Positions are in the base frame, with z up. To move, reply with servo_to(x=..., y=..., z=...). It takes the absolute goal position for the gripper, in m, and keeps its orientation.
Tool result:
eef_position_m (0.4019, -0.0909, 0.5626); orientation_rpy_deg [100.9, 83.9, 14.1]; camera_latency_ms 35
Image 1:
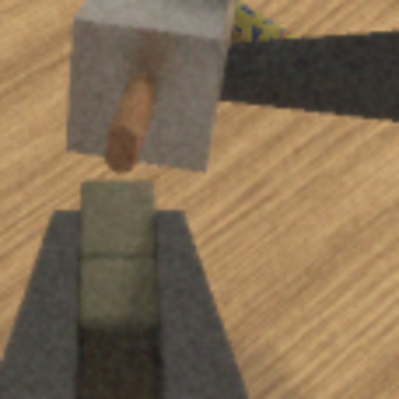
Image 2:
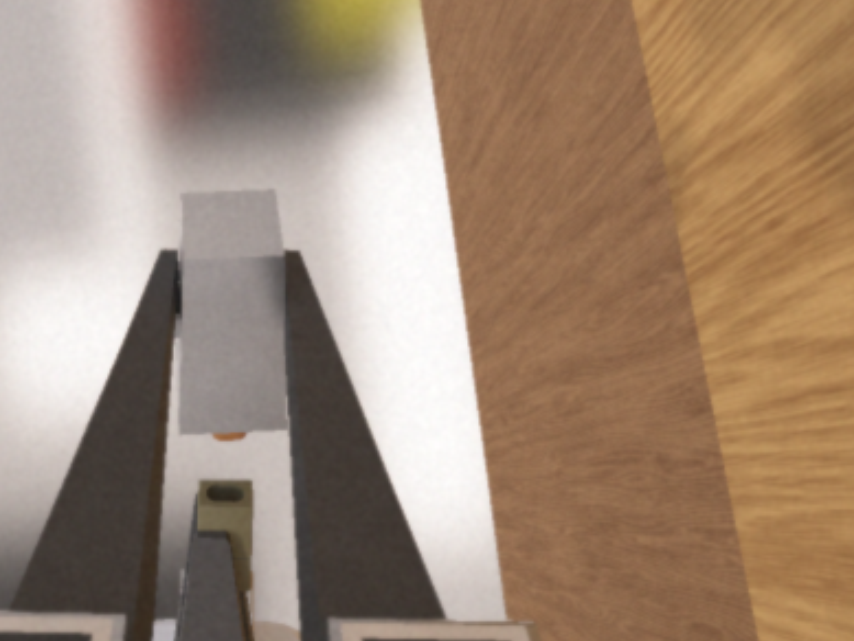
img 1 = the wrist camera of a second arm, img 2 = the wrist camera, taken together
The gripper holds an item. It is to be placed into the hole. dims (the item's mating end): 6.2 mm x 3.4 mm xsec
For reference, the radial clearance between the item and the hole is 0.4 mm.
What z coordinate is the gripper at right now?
0.5626

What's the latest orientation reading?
[100.9, 83.9, 14.1]

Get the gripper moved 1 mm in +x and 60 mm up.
servo_to(x=0.4029, y=-0.0909, z=0.6226)
